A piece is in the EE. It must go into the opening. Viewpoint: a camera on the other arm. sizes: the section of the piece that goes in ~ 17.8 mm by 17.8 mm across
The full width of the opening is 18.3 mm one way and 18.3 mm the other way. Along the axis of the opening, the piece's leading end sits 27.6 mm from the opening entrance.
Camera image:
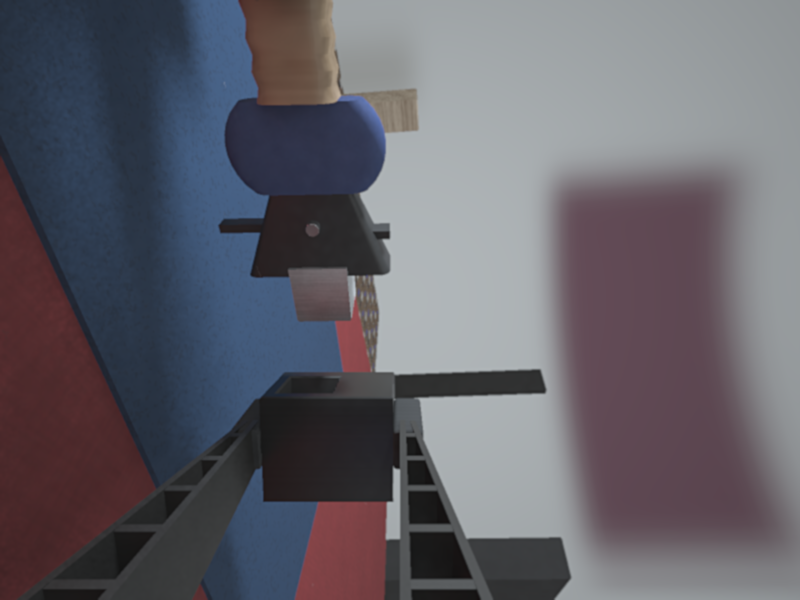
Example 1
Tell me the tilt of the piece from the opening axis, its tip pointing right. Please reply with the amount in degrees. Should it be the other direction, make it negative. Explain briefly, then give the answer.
Tip at (328, 307)
50 mm back along its center line: (309, 160)
If it were straight, that would be at (325, 158)
The difference has a component of 16.7 px left
At about 3.3 px/mm, that's 16.7 / 3.3 = 5.1 mm
Its back end leans asin(5.1 / 50) = 6° that way, so its tip points right
So: 6
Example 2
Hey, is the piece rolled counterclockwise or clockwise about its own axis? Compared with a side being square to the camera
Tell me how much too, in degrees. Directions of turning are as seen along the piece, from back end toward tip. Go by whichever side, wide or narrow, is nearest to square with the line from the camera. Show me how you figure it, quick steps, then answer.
Across its tip, its midline runs from (304, 307) to (352, 306)
Square to the camera, that would run from (303, 310) to (352, 303)
So it's rolled about 12° clockwise
So: Clockwise, 12°
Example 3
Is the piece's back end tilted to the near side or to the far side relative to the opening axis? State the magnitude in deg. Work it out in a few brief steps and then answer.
If it were straight, the piece would be seen about 83° from end-on
It's seen about 57° from end-on
Its back end leans 83 - 57 = 26° to the near side, so its tip points to the far side
So: Near side, 26°
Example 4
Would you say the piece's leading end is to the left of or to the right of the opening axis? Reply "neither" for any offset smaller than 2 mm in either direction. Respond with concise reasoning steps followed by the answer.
Tip at (328, 307), opening at (310, 384)
Gap along the axis ≈ 27.6 mm
Pushed straight in, it lands at (329, 383)
Its miss has a component of 19.6 px right
Scale that way ≈ 2.87 px/mm
Offset = 19.6 / 2.87 = 6.8 mm
So: Right
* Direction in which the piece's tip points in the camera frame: [0.01, 0.84, 0.55]
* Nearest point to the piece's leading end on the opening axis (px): (308, 307)
